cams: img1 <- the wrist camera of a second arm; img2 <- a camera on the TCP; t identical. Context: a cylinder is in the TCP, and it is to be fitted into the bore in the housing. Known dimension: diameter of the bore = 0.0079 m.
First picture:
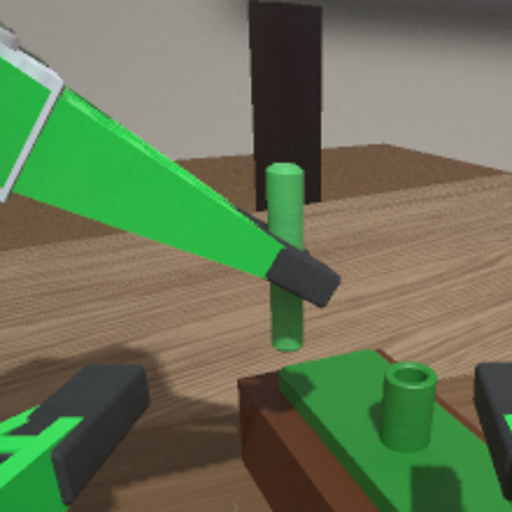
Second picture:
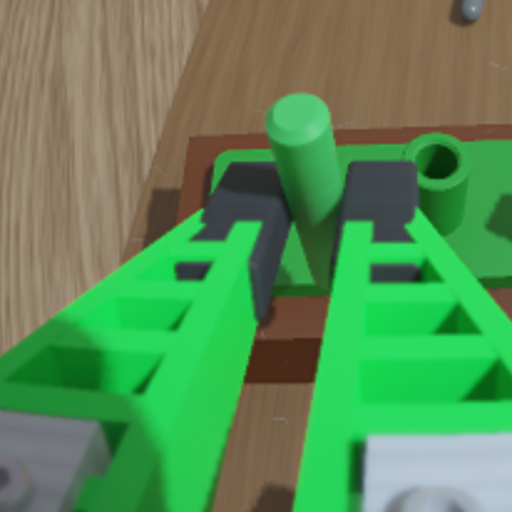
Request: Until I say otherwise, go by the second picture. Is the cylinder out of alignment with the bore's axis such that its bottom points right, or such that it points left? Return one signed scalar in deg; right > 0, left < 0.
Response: 1.2
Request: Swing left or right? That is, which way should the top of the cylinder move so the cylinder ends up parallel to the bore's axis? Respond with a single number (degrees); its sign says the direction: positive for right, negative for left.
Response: 1.2
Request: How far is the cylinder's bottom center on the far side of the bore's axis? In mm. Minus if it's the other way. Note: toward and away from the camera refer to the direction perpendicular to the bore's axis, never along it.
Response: -23.3
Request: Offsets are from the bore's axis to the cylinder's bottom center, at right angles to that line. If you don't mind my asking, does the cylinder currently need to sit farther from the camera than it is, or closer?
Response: farther
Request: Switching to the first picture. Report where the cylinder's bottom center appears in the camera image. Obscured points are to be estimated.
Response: (287, 348)
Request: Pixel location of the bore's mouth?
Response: (410, 373)
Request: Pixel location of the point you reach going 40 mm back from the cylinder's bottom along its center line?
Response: (284, 174)
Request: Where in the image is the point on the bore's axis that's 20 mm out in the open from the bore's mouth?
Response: (418, 294)
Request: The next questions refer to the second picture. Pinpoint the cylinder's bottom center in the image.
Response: (334, 272)
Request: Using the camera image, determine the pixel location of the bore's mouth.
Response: (436, 159)
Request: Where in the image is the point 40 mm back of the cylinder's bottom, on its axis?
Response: (297, 122)
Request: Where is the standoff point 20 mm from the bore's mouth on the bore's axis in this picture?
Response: (440, 89)
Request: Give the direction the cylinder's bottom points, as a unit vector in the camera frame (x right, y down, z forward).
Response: [0.01, 0.55, 0.83]
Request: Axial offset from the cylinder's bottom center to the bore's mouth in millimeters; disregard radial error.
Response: 3.0 mm
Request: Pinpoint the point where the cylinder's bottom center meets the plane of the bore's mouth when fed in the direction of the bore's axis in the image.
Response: (336, 280)
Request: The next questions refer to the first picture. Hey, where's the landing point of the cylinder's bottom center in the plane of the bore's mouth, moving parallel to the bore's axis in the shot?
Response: (288, 359)
